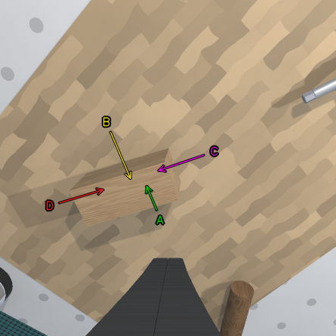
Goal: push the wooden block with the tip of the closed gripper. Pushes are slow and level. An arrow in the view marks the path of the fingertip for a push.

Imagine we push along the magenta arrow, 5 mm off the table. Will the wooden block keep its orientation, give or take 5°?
Yes
